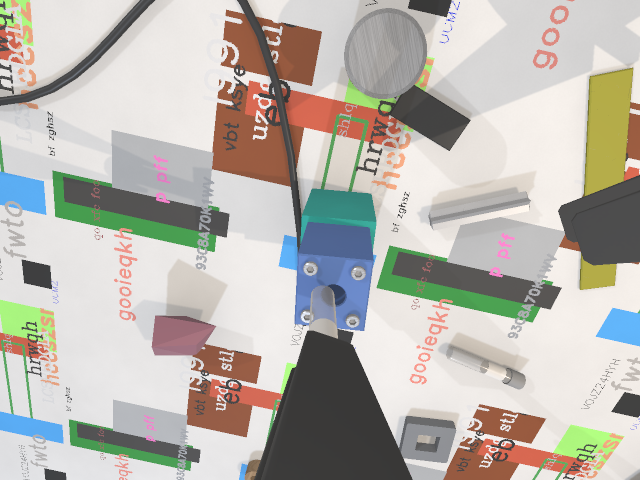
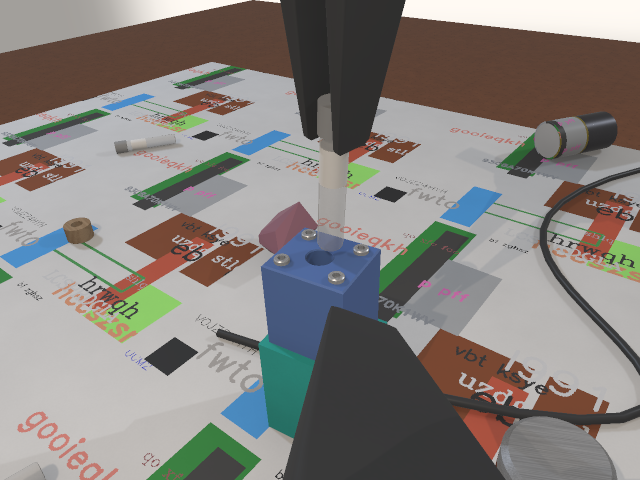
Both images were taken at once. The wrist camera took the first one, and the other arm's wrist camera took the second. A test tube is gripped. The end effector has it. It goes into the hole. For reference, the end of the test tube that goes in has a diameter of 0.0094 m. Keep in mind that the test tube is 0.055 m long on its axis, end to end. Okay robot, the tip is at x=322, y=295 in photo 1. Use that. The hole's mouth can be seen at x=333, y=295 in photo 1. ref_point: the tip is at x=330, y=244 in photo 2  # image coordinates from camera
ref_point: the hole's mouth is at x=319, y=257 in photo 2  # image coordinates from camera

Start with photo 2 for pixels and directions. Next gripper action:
Swing the test tube's back end 3° to the left and 6° further from the camera, pivoting on its tip. Shift the test tube 3.9 mm to the left and 2.8 mm nearer to the camera. Then guide it straight in.
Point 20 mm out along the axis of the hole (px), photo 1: x=331, y=324
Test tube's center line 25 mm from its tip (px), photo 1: x=322, y=327
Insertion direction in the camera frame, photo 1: [0.07, -0.37, 0.92]
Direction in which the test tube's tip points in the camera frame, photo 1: [0.00, -0.29, 0.96]
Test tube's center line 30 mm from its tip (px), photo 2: x=333, y=173
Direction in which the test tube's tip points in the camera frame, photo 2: [-0.02, 0.77, 0.64]
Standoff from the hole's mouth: 3.7 mm
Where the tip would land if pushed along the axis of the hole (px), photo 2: x=330, y=252
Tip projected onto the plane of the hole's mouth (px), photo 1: x=323, y=290
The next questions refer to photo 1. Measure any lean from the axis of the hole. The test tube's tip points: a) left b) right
a
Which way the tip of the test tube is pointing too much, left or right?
It points too much to the left.
